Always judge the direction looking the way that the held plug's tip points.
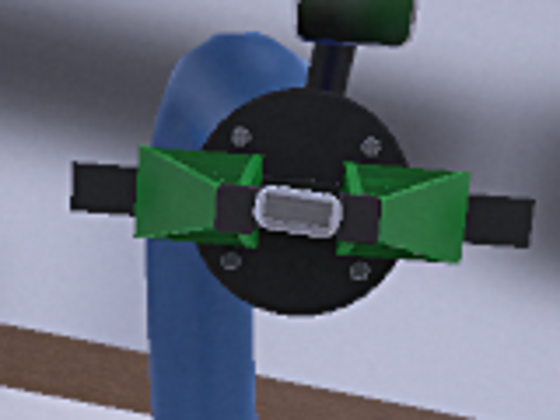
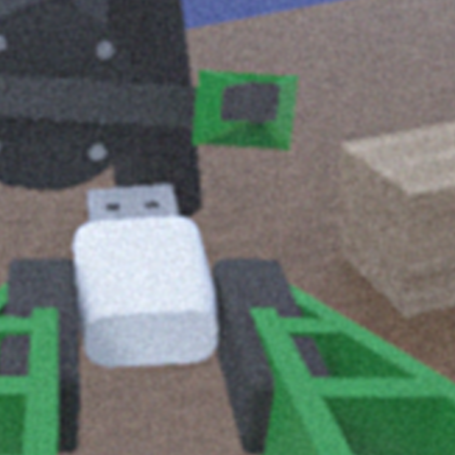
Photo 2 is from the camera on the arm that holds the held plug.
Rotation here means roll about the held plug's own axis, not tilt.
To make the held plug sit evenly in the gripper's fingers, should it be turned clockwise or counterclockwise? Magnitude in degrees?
clockwise, 4 deg
